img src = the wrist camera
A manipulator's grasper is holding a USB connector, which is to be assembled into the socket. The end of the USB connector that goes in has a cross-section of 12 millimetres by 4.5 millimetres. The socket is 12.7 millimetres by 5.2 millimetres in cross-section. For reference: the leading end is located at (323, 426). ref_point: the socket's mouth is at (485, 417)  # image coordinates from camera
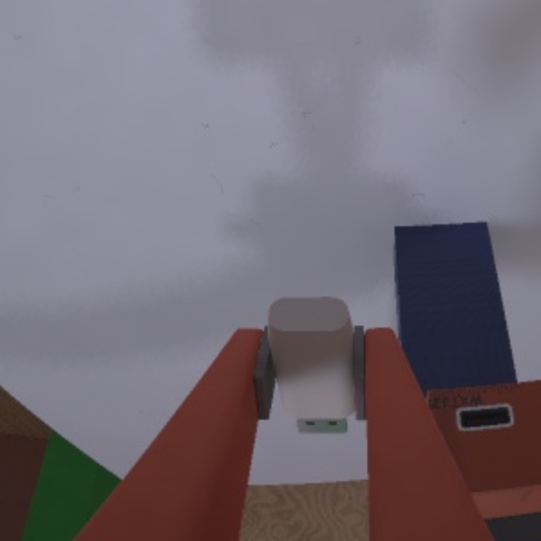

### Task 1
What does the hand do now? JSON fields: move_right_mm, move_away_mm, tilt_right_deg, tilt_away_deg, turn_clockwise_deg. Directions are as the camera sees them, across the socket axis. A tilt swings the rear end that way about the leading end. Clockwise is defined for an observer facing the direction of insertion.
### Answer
{"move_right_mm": 40.0, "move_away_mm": 8.1, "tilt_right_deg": 1, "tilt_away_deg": -5, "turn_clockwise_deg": 1}

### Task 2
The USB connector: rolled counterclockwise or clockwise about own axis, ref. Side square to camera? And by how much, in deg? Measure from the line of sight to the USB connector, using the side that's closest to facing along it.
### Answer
clockwise, 7°

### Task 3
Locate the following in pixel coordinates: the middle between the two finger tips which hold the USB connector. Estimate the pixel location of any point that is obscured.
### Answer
(315, 346)

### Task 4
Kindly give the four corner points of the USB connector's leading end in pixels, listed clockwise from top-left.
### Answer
(298, 418), (347, 418), (347, 433), (298, 433)

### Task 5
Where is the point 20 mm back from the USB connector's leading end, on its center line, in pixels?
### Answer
(317, 386)

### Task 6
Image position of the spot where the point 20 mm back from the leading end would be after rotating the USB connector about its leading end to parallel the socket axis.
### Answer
(317, 393)

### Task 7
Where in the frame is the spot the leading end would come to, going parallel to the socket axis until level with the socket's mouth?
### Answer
(324, 435)

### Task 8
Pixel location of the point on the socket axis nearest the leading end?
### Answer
(488, 407)
